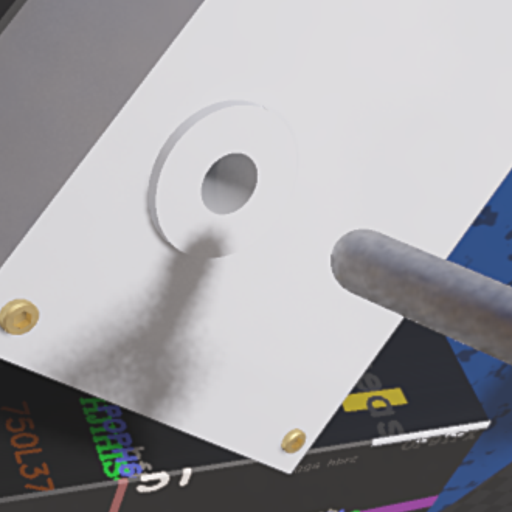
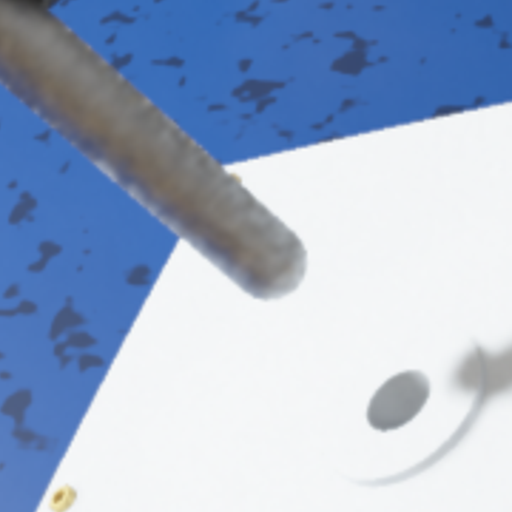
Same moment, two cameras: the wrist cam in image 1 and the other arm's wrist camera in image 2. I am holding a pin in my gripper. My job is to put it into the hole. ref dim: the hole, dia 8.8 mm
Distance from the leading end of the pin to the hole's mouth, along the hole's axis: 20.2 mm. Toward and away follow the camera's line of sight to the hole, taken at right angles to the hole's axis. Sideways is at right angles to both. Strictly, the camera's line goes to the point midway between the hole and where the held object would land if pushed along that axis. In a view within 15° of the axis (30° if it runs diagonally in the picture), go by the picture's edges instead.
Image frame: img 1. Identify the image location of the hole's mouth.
(230, 184)
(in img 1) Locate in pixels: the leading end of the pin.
(340, 251)
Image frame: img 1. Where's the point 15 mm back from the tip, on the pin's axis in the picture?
(434, 292)
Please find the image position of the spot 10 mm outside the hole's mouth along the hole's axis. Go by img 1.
(280, 217)
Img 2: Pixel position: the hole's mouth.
(398, 400)
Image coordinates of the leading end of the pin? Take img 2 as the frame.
(294, 284)
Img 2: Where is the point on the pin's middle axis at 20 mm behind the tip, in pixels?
(159, 165)
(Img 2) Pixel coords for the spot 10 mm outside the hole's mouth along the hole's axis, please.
(350, 347)
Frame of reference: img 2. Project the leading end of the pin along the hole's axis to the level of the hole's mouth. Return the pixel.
(395, 396)
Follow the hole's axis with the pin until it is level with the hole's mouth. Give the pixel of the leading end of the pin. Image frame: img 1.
(235, 182)
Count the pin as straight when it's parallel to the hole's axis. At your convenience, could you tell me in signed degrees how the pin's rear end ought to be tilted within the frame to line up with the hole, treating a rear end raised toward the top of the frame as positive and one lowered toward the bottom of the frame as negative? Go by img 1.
-8.4°
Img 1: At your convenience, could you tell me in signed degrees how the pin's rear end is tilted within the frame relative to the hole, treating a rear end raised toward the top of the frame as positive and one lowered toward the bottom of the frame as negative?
+8.4°
